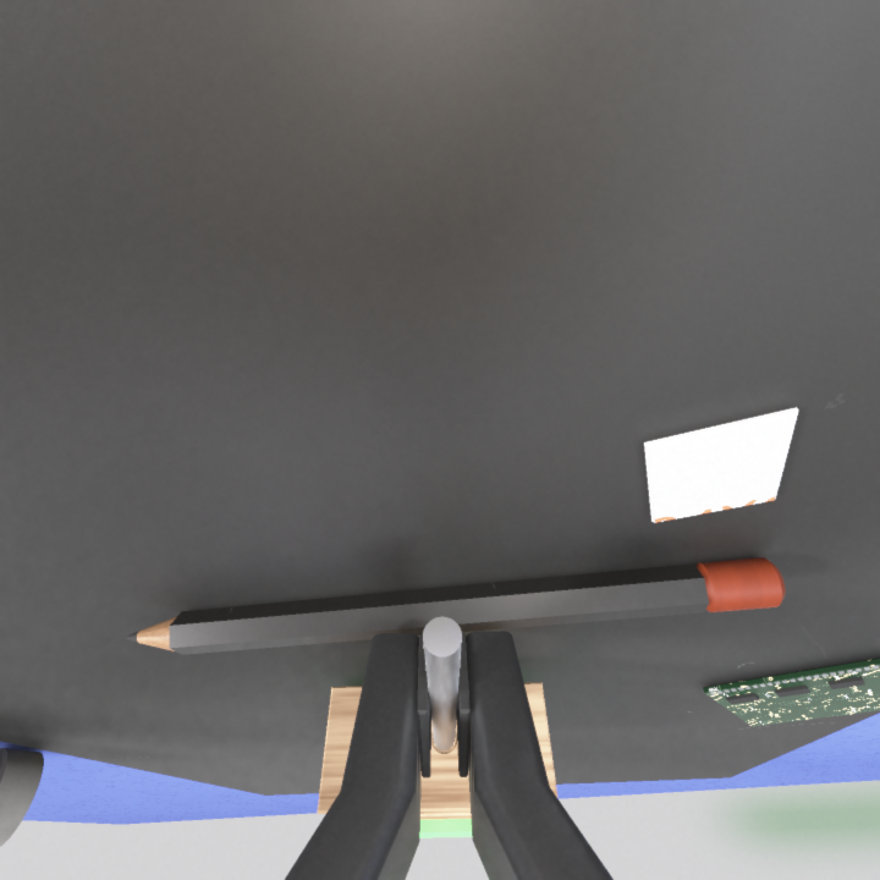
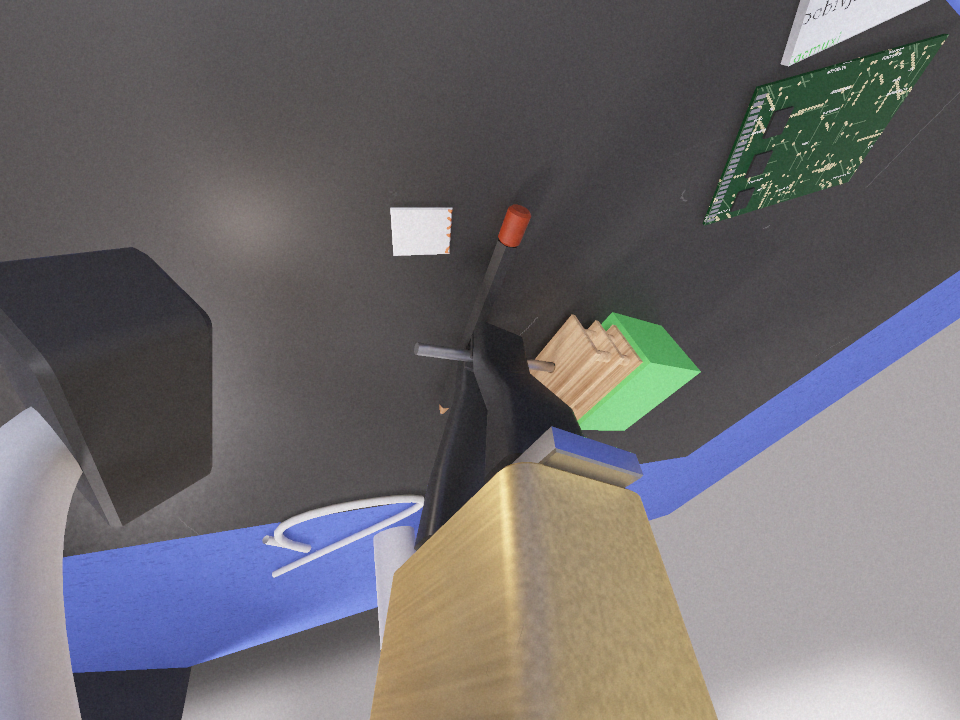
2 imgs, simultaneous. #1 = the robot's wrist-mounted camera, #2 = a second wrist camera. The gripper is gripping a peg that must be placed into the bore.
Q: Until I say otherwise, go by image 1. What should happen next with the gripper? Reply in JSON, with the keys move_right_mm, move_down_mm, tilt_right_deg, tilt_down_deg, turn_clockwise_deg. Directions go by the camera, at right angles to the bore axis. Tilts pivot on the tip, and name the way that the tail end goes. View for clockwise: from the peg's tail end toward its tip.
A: {"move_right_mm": 0.0, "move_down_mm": 0.0, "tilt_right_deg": 0, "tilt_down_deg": 0, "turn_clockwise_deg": 0}
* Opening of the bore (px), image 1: (444, 738)
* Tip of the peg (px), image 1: (444, 738)
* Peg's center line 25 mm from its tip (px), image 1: (443, 714)
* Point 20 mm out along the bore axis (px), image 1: (443, 720)
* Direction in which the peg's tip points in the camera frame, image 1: [0.01, 0.65, 0.76]
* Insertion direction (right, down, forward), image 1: [0.01, 0.65, 0.76]
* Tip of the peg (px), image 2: (550, 367)
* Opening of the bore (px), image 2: (551, 367)
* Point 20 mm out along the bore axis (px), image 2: (518, 362)
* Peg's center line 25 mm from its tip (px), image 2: (509, 361)
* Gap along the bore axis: 0.1 mm
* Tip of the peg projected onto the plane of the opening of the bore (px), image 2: (551, 367)
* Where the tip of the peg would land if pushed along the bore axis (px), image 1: (444, 738)
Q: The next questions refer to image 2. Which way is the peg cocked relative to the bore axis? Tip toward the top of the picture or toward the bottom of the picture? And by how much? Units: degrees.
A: 0 degrees
